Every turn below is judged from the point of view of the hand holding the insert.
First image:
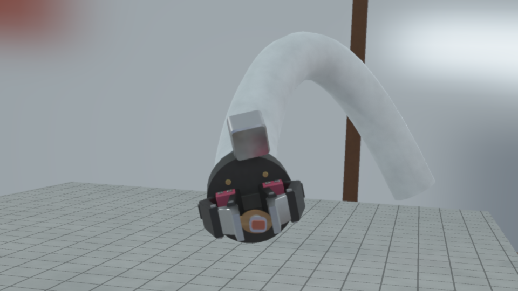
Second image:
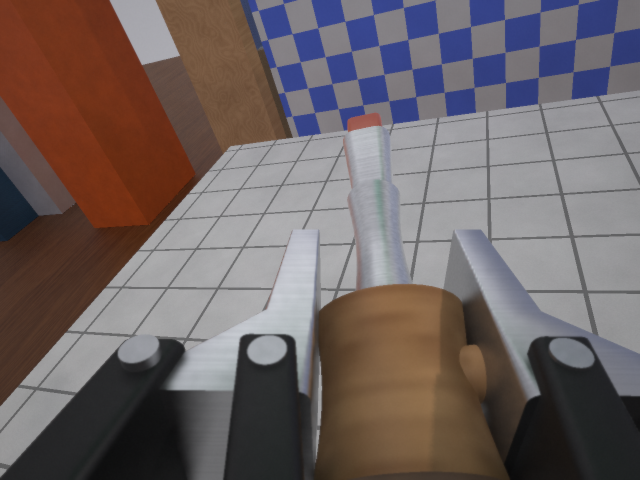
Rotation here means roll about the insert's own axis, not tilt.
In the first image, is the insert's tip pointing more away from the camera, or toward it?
toward
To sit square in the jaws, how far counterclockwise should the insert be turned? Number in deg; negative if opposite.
-12
